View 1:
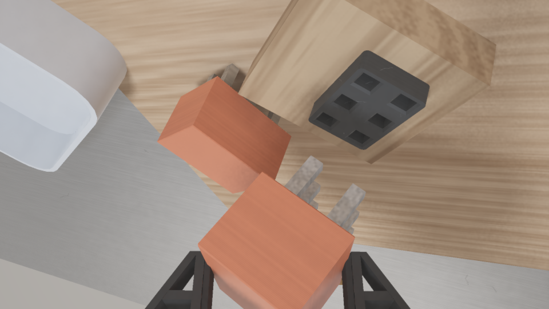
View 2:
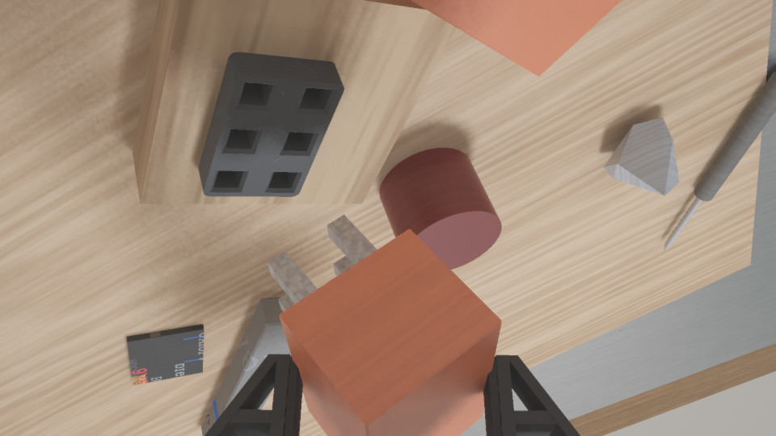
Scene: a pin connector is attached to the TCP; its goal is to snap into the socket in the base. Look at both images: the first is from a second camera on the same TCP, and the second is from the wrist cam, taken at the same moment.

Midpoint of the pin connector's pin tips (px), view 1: (333, 197)
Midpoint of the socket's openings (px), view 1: (362, 113)
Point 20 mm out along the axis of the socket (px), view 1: (345, 170)
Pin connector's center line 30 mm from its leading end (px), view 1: (259, 289)
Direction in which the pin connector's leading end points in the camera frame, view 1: [0.62, -0.69, 0.36]
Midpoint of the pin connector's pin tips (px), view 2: (315, 281)
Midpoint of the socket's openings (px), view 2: (271, 143)
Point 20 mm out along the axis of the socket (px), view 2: (294, 220)
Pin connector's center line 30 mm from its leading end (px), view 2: (419, 403)
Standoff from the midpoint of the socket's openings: 31.2 mm
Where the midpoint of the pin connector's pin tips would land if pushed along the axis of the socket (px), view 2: (278, 156)
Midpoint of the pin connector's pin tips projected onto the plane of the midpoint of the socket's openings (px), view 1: (361, 103)
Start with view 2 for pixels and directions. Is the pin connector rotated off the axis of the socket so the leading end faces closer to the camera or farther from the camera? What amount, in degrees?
Farther, 1 degree
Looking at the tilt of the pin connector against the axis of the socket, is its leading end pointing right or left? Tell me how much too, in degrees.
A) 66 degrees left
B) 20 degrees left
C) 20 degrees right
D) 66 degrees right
B
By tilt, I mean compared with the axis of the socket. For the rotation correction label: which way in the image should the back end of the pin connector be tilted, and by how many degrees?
Left, 20°
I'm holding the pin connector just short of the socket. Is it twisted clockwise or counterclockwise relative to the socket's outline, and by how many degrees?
Counterclockwise, 23 degrees.
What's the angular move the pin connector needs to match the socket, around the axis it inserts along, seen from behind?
23 degrees clockwise
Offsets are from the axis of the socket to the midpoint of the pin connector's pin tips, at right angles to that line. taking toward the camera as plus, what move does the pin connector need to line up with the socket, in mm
+4.5 mm
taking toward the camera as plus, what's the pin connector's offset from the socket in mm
-4.5 mm
